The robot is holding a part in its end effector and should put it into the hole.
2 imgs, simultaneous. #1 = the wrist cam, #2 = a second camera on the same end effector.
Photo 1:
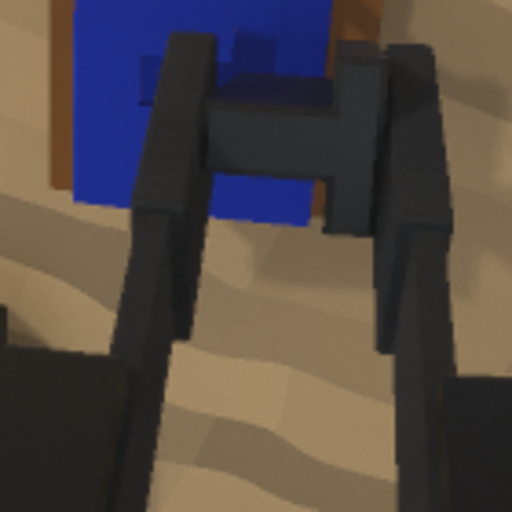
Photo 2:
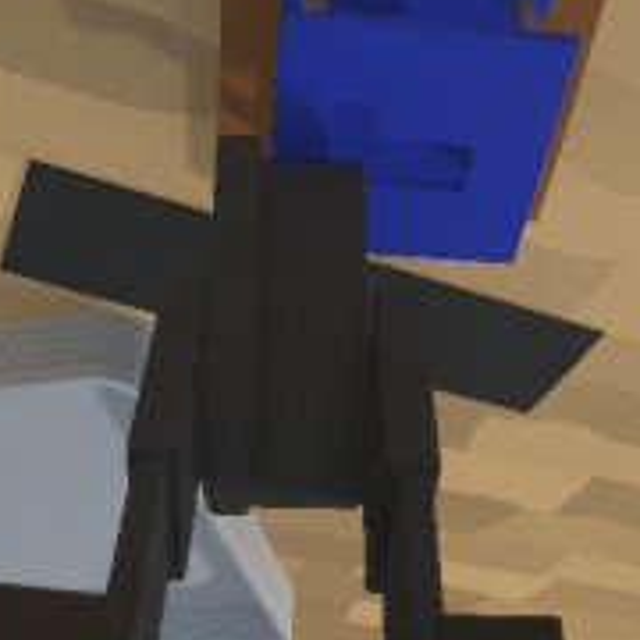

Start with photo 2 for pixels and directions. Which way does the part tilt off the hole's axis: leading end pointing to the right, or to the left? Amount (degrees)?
0 deg

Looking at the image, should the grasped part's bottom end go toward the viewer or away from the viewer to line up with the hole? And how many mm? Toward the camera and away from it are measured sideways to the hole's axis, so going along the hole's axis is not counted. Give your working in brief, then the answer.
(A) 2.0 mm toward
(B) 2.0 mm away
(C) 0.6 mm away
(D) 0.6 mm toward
Photo 2: leading end at [290, 171], hole at [398, 164]
Photo 1: leading end at [305, 102], hole at [206, 86]
Let g be the gap along the axis, d the offset away from photo 2's camera, and s the offset to the right in photo 2
s ≈ -18.2 mm
In photo 2 it looks -0.3 mm out along the axis: 0.66 g + 0.75 d + 0.06 s = -0.3
In photo 1 it looks -2.3 mm out along the axis: 0.41 g - 0.86 d + 0.3 s = -2.3
Solving: g = 3.5 mm, d = -2.0 mm
So: B

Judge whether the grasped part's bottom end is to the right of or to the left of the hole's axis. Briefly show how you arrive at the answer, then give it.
Leading end at [290, 171], hole at [398, 164]
Gap along the axis ≈ 3.4 mm
Pushed straight in, it lands at [290, 157]
Its miss has a component of 107.9 px to the left
Scale that way ≈ 5.92 px/mm
Offset = 107.9 / 5.92 = 18.2 mm
So: Left

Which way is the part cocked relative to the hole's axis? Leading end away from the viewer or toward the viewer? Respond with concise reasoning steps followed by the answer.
Leading end at [290, 171]
50 mm back along its center line: [284, 467]
If it were straight, that would be at [280, 421]
The difference has a component of 60.8 px away from the viewer
At about 3.89 px/mm, that's 60.8 / 3.89 = 15.6 mm
Its tail end leans asin(15.6 / 50) = 18° that way, so its leading end points toward the viewer
So: Toward

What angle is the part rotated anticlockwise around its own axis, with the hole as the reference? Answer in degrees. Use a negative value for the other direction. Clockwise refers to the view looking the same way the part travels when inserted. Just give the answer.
2
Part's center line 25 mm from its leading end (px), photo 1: [300, 117]
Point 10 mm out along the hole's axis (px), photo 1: [199, 109]
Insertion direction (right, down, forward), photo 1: [0.07, -0.31, 0.95]
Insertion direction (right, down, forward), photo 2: [0.05, -0.72, 0.69]
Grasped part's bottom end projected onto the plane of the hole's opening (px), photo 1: [305, 95]

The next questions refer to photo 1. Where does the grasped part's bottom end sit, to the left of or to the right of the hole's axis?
Right

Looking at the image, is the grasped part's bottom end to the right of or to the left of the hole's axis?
Right
